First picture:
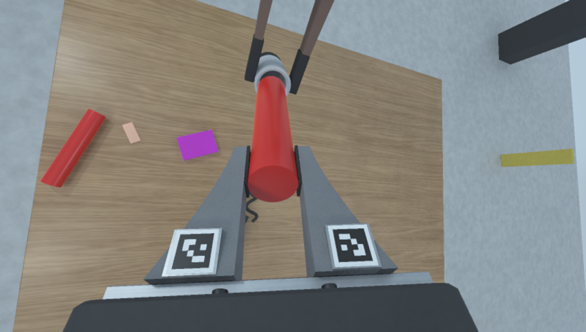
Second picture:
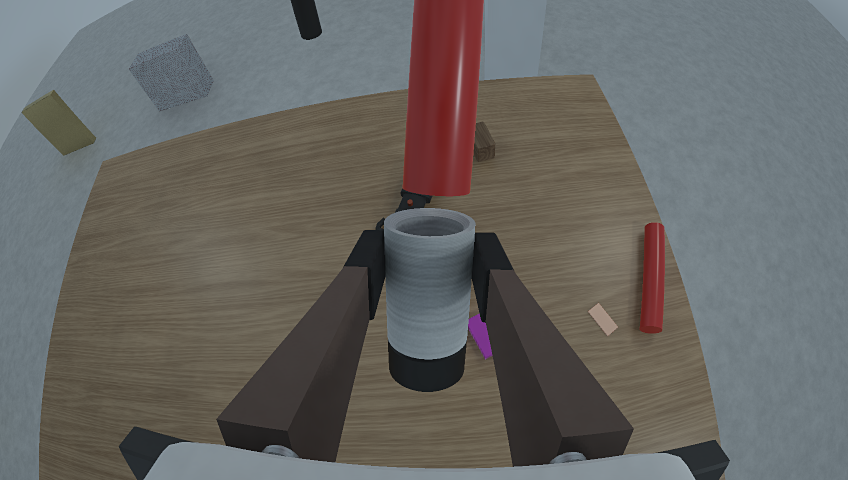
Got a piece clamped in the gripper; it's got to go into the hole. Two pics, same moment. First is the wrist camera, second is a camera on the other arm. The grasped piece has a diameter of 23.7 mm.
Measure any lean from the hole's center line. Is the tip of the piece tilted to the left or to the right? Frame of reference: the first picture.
The tip is tilted to the right.
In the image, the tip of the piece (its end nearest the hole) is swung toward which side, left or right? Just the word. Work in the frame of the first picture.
right
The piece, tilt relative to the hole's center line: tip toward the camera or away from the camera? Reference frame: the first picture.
toward
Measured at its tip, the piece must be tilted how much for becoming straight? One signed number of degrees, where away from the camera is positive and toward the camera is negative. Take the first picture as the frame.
+2.6°
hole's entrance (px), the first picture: (272, 85)
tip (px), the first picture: (271, 90)
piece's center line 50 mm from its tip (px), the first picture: (271, 117)
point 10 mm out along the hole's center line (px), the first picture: (273, 88)
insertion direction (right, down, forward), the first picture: [-0.13, -0.57, 0.81]
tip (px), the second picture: (436, 189)
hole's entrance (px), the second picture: (429, 221)
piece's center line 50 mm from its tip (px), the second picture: (446, 46)
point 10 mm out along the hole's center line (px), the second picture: (430, 194)
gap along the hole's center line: 11.7 mm
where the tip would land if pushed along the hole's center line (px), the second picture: (435, 220)
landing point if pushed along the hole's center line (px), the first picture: (270, 85)
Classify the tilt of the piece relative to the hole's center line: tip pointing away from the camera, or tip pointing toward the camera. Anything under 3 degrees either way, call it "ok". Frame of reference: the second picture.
toward
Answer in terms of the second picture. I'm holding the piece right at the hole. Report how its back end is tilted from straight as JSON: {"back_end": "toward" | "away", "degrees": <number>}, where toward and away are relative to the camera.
{"back_end": "away", "degrees": 4.6}
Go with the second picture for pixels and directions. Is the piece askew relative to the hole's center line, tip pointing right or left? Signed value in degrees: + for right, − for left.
-2.7
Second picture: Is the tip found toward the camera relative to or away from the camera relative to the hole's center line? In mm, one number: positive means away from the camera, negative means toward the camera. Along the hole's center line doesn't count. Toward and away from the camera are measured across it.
1.1
